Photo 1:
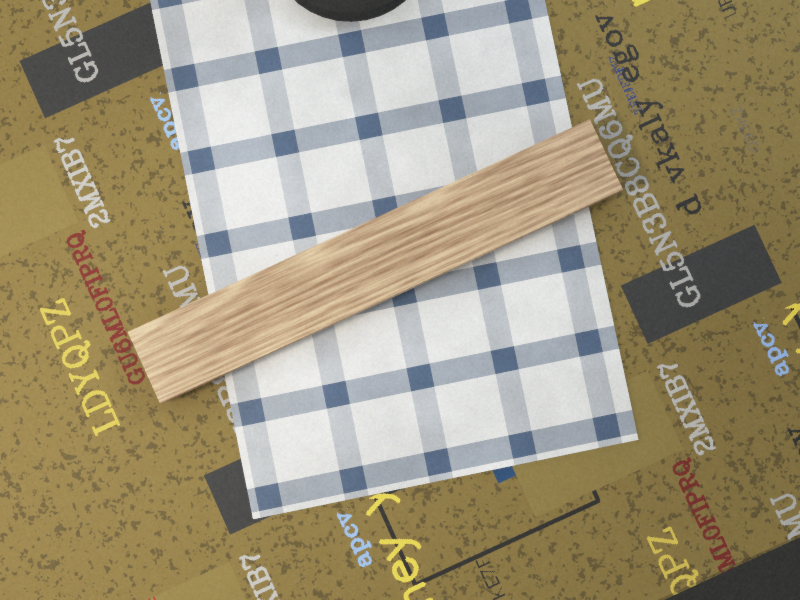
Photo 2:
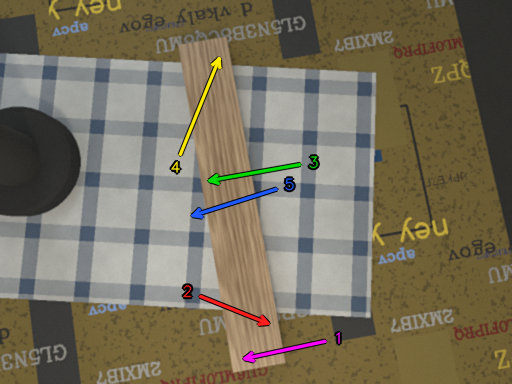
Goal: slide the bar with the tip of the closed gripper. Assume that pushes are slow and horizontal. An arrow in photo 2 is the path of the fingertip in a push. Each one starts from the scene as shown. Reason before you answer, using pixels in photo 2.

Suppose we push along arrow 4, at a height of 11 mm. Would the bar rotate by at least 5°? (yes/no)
Center of mass: [230, 198]
Path: [180, 154] to [219, 58]
Looking along the push, its line passes 52 mm left of the center of mass.
Pushing on the left turns it clockwise.
Answer: yes

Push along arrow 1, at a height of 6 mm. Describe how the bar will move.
Center of mass: [230, 198]
Path: [325, 341] to [244, 358]
Looking along the push, its line passes 128 mm left of the center of mass.
Pushing on the left turns it clockwise.
Answer: It slides, and turns clockwise by about 15° (seen from above).
